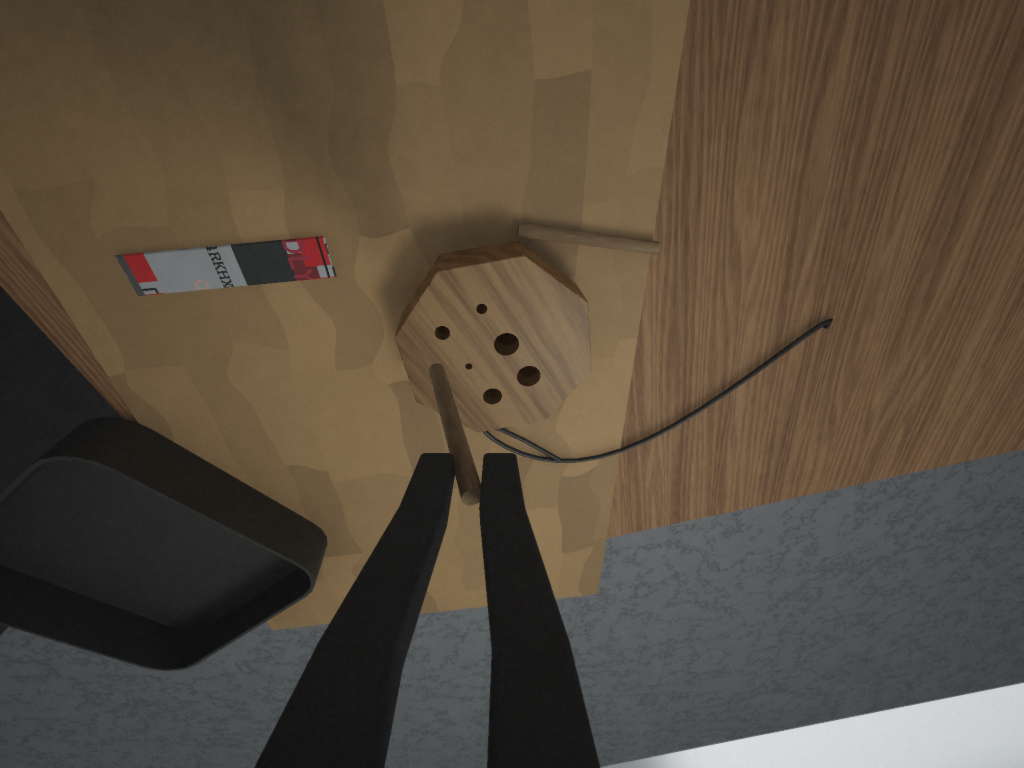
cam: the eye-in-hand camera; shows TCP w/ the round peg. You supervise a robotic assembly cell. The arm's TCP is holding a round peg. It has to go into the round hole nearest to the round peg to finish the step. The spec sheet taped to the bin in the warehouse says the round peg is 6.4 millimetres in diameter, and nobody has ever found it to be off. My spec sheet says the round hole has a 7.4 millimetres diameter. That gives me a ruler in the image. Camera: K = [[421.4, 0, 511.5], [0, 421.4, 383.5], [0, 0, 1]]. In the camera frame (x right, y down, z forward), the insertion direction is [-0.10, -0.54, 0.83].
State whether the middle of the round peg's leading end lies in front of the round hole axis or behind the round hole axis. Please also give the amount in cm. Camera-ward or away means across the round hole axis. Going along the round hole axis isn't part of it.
behind, 0.1 cm
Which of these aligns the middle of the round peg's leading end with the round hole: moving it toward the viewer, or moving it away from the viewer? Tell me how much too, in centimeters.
toward, 0.1 cm
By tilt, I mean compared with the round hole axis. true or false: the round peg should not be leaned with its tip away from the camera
true
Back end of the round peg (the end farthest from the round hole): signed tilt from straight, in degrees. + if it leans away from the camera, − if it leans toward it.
-2.2°
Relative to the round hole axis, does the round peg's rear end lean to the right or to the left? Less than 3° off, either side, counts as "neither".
right
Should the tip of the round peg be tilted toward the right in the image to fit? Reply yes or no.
yes
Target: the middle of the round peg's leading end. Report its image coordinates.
(436, 370)
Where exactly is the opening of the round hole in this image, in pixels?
(442, 333)
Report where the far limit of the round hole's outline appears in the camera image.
(441, 339)
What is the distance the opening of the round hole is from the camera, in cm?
20.5 cm
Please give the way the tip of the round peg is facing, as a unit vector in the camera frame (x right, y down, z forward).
[-0.28, -0.52, 0.81]
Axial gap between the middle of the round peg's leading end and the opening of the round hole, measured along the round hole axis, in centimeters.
3.4 cm
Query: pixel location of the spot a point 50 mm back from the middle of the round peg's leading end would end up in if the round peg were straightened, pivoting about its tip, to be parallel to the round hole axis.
(428, 452)
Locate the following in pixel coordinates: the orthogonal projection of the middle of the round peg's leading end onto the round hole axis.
(439, 369)
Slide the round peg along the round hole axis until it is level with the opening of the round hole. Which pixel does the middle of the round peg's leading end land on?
(440, 333)
